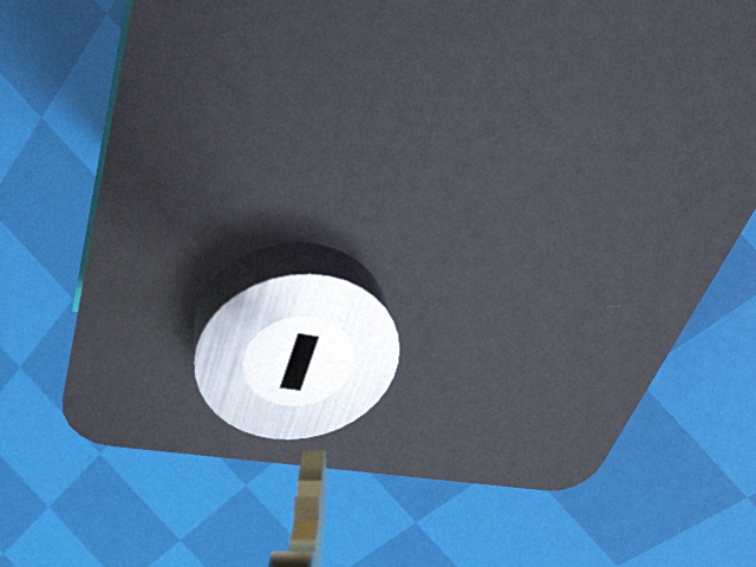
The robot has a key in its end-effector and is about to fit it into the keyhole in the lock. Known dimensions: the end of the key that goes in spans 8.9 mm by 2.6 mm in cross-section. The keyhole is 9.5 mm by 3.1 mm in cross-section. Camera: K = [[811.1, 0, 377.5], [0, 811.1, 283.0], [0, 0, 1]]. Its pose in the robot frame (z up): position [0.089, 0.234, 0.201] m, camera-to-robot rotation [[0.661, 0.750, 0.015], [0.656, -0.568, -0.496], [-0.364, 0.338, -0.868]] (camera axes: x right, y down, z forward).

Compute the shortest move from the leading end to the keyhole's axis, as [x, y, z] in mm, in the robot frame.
[-0.5, 0.8, 0.0]
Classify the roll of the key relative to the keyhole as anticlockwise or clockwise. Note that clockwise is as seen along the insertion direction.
anticlockwise
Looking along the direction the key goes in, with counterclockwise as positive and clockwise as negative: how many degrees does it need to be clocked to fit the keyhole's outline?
-18°
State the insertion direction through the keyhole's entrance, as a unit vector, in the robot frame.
[-0.51, -0.24, -0.83]
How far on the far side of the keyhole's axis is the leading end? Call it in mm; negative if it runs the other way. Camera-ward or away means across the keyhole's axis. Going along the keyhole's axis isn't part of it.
+0.9
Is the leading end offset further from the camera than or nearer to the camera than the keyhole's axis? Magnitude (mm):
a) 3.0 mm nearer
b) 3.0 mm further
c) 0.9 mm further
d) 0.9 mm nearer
c
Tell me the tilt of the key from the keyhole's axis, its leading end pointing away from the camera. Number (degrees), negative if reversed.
+5
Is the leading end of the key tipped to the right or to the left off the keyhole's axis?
right
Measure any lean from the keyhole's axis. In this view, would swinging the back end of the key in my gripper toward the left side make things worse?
Yes
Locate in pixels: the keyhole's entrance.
x=299, y=362
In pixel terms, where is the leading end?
x=314, y=459
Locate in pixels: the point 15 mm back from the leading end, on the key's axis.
x=304, y=560
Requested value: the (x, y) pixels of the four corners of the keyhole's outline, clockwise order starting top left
x=297, y=332, x=320, y=335, x=300, y=391, x=278, y=388
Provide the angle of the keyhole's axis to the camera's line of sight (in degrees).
38°
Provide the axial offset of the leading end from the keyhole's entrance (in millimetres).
17.4 mm
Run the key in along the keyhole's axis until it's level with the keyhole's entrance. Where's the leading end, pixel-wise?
x=297, y=367
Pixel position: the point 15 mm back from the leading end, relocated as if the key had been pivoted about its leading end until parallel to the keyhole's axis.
x=333, y=563
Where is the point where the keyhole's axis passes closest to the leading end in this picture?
x=316, y=453
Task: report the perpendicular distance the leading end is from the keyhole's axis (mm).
0.9 mm
